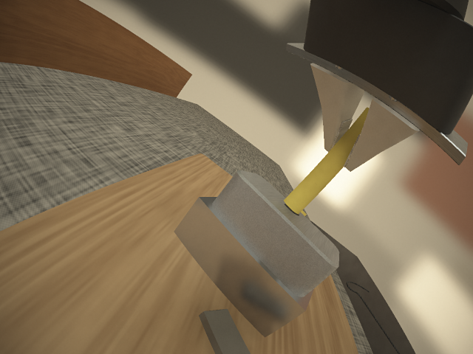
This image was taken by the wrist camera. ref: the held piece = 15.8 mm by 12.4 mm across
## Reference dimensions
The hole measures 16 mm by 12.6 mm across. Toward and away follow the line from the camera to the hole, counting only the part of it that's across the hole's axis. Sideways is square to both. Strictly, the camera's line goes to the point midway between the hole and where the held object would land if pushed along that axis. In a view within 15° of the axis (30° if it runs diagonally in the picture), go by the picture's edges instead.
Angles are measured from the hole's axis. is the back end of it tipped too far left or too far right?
right
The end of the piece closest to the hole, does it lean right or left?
It leans left.
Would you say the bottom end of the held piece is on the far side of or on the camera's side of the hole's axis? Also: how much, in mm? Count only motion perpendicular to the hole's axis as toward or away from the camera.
Unclear from this view: somewhere between 9 mm to the camera's side and 7 mm to the far side. A closer look or another angle would help.
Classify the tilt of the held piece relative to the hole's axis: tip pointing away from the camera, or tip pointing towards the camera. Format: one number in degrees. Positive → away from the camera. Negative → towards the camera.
0
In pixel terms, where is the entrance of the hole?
(290, 208)
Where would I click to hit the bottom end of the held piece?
(290, 205)
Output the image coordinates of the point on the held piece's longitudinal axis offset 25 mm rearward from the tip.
(315, 180)
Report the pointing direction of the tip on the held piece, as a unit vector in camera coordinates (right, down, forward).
[-0.64, 0.72, 0.27]
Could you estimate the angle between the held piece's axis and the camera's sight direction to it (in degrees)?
79
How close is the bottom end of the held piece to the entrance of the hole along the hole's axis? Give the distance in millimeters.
2 mm
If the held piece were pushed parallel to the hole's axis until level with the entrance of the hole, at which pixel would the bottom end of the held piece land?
(289, 207)
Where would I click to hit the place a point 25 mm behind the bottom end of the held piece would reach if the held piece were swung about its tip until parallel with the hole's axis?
(314, 178)
